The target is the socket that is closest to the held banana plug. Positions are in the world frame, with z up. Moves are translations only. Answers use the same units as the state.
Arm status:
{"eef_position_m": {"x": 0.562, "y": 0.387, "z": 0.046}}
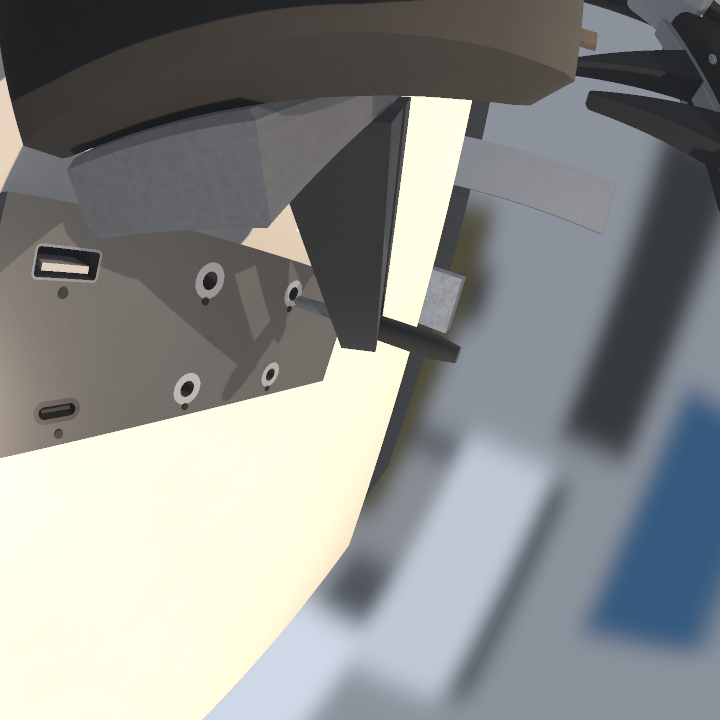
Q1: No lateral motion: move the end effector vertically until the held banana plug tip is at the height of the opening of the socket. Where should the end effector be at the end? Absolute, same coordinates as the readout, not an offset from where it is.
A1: {"x": 0.562, "y": 0.387, "z": 0.045}
